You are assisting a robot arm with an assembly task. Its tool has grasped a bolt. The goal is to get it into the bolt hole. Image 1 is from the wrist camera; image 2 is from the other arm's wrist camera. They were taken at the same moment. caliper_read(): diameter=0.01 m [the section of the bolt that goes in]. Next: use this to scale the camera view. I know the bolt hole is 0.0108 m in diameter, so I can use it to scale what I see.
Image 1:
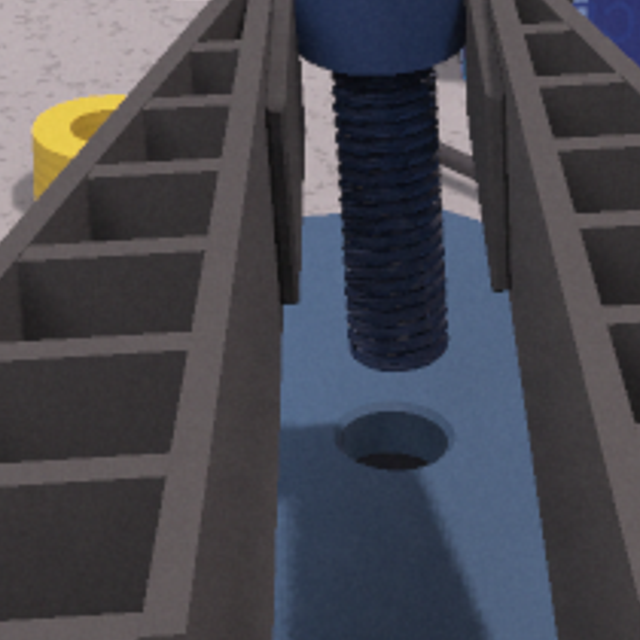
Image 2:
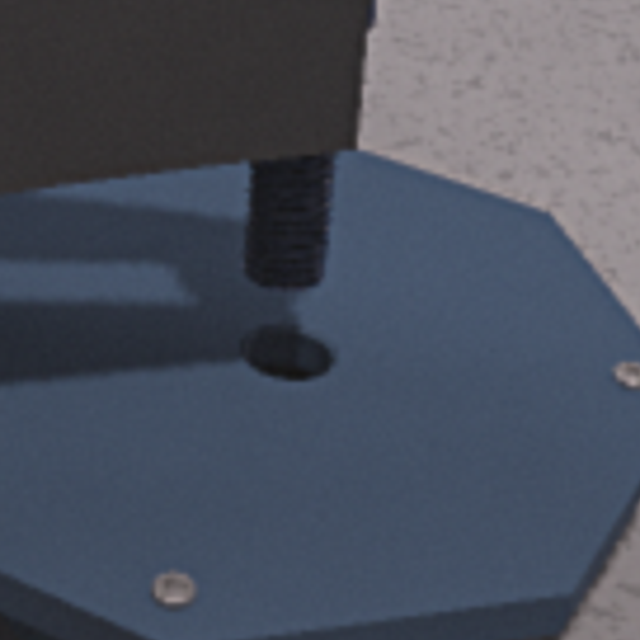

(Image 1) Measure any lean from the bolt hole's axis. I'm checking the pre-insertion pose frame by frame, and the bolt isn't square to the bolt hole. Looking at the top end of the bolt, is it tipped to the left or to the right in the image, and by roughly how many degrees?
To the left, about 5°
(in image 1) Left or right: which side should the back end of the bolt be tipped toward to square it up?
Right
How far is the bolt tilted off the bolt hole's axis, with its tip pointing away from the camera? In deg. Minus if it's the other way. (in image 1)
0
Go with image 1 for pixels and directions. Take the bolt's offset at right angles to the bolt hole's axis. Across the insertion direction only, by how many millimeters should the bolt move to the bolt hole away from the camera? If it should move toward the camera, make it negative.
+1.5 mm
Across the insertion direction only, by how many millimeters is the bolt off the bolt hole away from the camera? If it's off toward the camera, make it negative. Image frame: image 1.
-1.5 mm
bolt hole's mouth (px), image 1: (394, 434)
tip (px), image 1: (398, 347)
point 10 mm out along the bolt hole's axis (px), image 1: (398, 347)
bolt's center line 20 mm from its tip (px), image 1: (388, 161)
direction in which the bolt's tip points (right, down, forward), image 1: [0.04, 0.93, 0.37]
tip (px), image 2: (283, 273)
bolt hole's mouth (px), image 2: (289, 351)
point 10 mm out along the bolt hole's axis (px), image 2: (296, 281)
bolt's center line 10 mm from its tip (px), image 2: (290, 196)
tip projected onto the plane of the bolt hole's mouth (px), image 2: (276, 350)
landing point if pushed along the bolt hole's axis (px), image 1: (394, 443)
